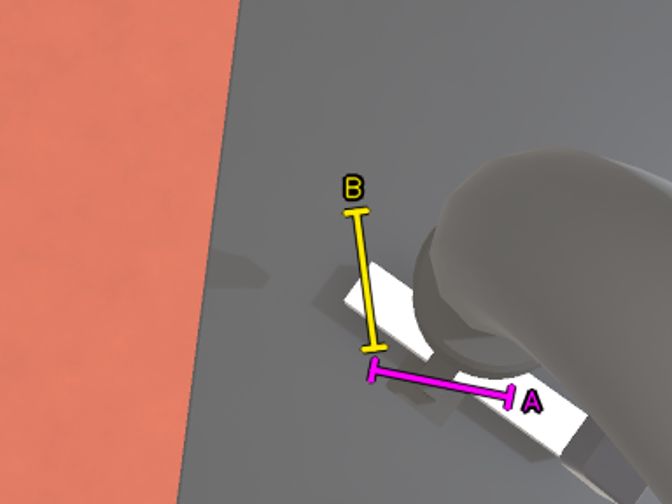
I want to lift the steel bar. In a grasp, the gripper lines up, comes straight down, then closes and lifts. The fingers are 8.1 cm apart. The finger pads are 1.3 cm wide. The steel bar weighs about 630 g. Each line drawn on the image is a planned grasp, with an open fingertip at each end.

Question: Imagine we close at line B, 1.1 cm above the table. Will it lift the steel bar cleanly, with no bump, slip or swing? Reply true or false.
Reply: false
